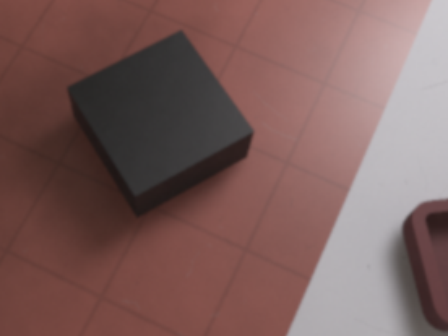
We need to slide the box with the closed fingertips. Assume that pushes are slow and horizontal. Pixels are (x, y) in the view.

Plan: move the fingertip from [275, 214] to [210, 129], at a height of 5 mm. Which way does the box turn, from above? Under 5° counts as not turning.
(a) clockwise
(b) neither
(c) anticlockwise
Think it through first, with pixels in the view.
In the view, it goes mostly up.
The center of mass is at [159, 123]. Projected to the push's height, it's at [159, 132].
The push's line passes right of the center of mass.
Pushing up, right of the center of mass, turns it counterclockwise.
Answer: c
